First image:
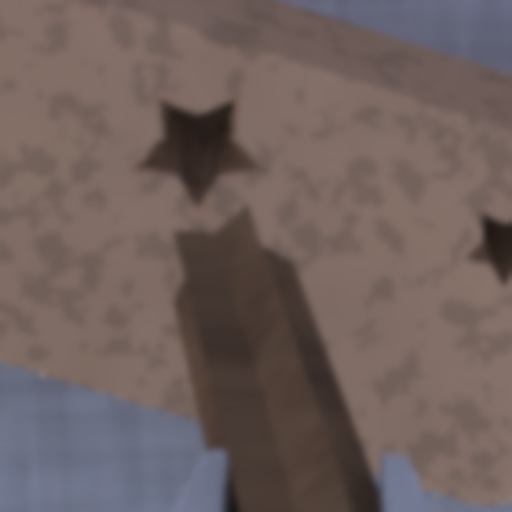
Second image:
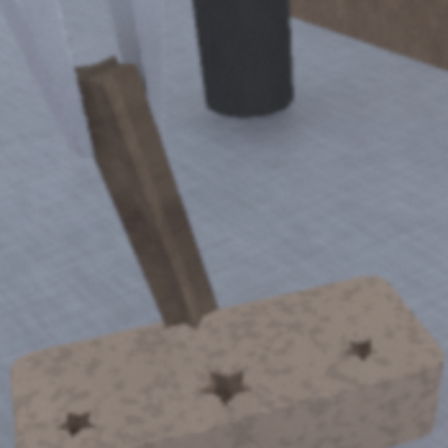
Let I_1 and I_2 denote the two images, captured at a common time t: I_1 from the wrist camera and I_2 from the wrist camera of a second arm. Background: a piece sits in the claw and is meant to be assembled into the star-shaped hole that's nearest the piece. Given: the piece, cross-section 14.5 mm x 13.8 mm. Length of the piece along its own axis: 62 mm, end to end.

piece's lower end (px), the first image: x=226, y=263
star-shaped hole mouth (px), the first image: x=197, y=150
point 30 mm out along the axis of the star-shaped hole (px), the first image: x=186, y=235
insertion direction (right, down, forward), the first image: [0.01, -0.29, 0.96]
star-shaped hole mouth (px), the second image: x=226, y=384
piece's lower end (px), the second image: x=190, y=313
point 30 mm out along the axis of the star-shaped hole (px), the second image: x=213, y=297
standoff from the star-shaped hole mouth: 24 mm
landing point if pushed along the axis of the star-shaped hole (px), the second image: x=202, y=380
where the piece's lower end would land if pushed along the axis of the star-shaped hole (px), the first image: x=231, y=194
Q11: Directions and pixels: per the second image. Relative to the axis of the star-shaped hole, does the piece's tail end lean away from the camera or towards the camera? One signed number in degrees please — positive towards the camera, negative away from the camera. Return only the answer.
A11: 1
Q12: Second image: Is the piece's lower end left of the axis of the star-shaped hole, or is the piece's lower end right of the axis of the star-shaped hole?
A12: left
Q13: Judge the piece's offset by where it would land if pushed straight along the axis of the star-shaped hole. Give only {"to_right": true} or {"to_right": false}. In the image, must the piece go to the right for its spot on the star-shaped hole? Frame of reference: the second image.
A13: {"to_right": true}
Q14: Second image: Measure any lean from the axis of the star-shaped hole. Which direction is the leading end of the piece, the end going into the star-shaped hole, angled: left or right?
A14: right
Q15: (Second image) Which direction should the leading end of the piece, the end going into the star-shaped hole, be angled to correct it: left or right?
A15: left
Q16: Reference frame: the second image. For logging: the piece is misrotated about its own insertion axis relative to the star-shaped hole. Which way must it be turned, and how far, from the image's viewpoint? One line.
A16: clockwise 18 degrees
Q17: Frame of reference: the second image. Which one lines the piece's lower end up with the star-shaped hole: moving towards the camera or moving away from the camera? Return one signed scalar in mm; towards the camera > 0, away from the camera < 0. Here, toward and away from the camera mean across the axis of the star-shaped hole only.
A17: 3
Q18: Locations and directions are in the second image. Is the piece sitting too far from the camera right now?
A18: Yes
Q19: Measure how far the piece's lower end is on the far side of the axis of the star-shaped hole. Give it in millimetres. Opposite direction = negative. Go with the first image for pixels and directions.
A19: 5
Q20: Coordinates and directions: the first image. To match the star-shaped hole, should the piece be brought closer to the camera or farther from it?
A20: Closer
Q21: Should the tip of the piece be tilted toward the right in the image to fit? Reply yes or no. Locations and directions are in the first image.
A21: yes
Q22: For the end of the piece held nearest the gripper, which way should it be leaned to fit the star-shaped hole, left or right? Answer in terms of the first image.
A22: left
